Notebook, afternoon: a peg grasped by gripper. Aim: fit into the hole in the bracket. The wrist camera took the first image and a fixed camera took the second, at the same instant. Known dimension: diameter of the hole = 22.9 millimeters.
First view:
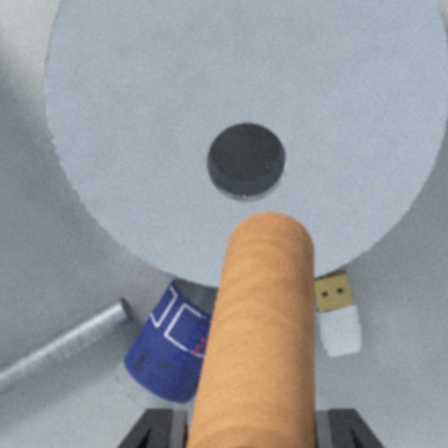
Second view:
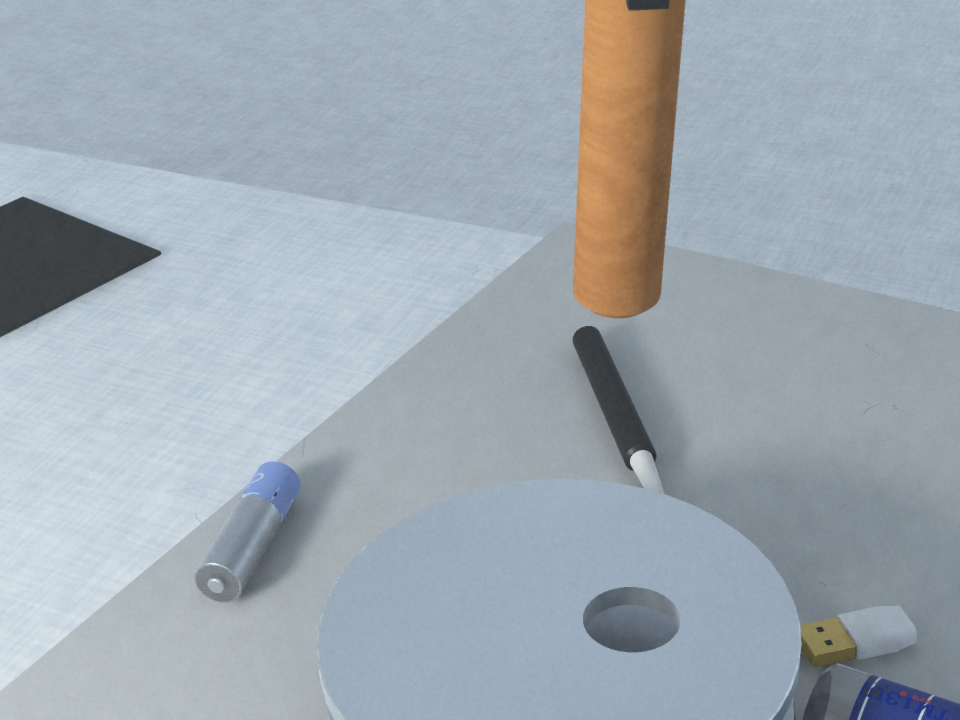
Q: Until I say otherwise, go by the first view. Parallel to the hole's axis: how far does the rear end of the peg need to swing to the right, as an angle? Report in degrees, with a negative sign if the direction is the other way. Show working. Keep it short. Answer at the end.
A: Tip at (270, 250)
50 mm back along its center line: (259, 363)
If it were straight, that would be at (283, 349)
The difference has a component of 24.0 px to the left
At about 6.09 px/mm, that's 24.0 / 6.09 = 3.9 mm
Its rear end leans asin(3.9 / 50) = 4° that way, so its tip points to the right
Answer: 4
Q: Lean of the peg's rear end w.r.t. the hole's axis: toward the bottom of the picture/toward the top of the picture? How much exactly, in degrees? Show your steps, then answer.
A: Tip at (270, 250)
50 mm back along its center line: (259, 363)
If it were straight, that would be at (283, 349)
The difference has a component of 14.0 px toward the bottom of the picture
At about 5.52 px/mm, that's 14.0 / 5.52 = 2.5 mm
Its rear end leans asin(2.5 / 50) = 3° that way, so its tip points toward the top of the picture
Answer: Down, 3°
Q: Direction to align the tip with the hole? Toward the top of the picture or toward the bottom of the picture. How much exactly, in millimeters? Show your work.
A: Tip at (270, 250), hole at (246, 163)
Gap along the axis ≈ 84.7 mm
Pushed straight in, it lands at (257, 153)
Its miss has a component of 10.0 px toward the top of the picture
Scale that way ≈ 3.49 px/mm
Offset = 10.0 / 3.49 = 2.9 mm
Answer: Down, 2.9 mm
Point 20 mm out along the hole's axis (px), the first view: (248, 181)
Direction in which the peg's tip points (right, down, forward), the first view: [0.05, -0.48, 0.87]
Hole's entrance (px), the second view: (631, 618)
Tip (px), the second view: (616, 298)
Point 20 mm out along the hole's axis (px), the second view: (631, 552)
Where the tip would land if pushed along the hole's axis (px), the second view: (617, 610)
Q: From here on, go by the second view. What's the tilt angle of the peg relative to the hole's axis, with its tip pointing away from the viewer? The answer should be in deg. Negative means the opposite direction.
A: 4
